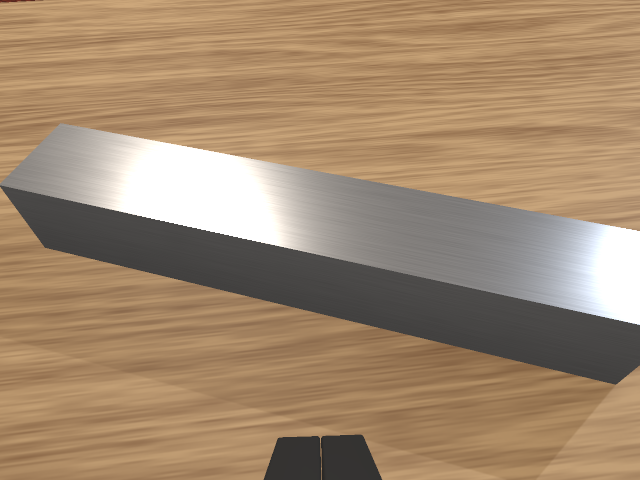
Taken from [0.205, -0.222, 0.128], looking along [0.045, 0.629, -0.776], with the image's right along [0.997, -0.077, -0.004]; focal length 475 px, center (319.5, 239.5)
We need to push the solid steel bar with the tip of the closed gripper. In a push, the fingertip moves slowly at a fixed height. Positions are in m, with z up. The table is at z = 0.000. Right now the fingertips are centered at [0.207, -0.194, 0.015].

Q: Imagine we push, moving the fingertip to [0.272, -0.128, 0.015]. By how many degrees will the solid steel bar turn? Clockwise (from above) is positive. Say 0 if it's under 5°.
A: -24

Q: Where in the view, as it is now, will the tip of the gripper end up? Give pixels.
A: [507, 220]

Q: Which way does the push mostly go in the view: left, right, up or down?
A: up

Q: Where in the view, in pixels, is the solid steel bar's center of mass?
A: [312, 241]
